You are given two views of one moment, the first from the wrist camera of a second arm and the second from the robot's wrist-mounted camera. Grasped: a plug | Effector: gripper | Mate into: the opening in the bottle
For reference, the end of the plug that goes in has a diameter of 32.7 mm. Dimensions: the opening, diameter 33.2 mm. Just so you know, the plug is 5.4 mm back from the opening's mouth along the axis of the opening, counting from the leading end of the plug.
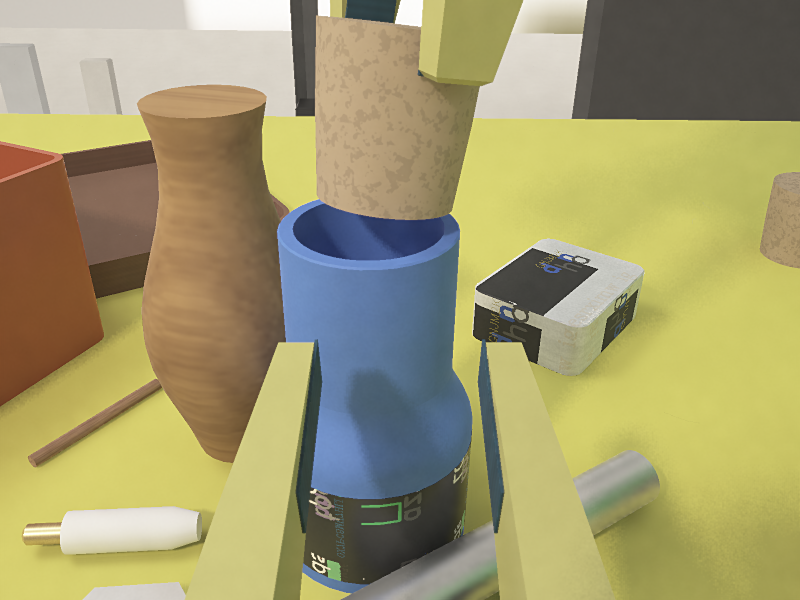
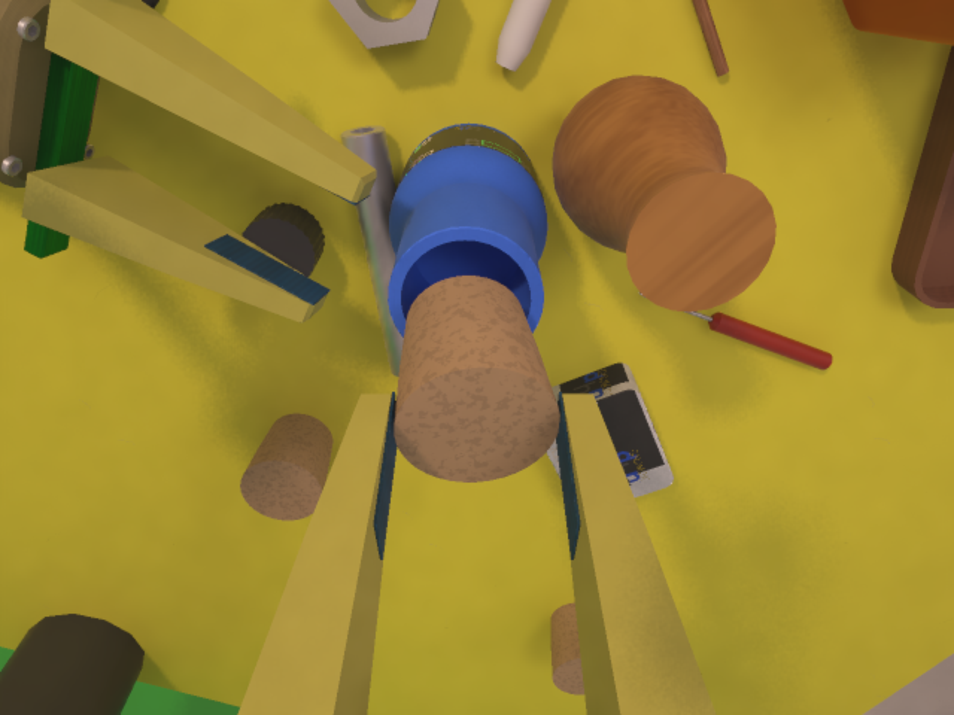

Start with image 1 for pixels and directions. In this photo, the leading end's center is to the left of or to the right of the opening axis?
right
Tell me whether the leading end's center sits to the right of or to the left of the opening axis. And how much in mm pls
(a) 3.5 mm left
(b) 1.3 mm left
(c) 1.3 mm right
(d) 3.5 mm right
d
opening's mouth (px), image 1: (369,226)
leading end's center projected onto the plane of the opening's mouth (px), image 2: (465,315)
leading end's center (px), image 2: (465,325)
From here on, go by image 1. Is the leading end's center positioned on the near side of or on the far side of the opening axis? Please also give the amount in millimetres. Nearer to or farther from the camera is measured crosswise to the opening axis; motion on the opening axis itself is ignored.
far side, 1.6 mm
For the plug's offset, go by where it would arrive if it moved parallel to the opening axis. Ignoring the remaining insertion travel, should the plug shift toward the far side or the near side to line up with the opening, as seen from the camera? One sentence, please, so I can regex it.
It should shift toward the near side.
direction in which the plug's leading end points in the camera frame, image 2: [-0.09, -0.65, 0.76]
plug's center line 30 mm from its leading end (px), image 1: (400,55)
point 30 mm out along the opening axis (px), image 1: (367,87)
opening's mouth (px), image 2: (465,301)
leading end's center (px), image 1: (385,200)
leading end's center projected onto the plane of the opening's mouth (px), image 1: (385,223)
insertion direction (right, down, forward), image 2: [0.00, -0.53, 0.85]
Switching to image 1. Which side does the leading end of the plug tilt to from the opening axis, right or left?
left
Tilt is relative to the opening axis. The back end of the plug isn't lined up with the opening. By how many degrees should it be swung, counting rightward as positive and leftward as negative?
-6°
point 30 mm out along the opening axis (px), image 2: (463,364)
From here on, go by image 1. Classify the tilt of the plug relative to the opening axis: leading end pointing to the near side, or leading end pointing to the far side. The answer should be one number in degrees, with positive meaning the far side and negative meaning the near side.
-8
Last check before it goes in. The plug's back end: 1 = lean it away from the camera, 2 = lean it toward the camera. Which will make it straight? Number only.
2
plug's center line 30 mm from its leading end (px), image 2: (475,410)
